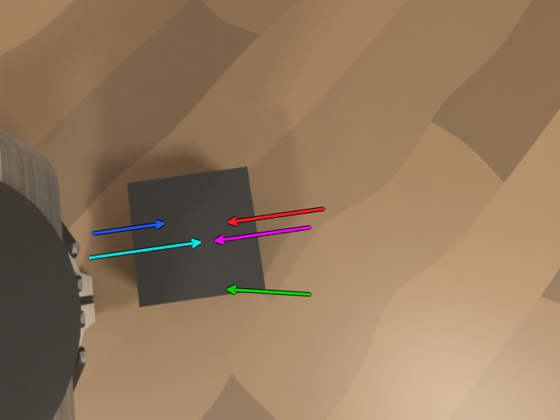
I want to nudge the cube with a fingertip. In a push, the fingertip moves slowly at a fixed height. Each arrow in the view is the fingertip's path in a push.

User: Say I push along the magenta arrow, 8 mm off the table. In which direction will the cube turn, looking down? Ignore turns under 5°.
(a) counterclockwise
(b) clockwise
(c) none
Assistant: c
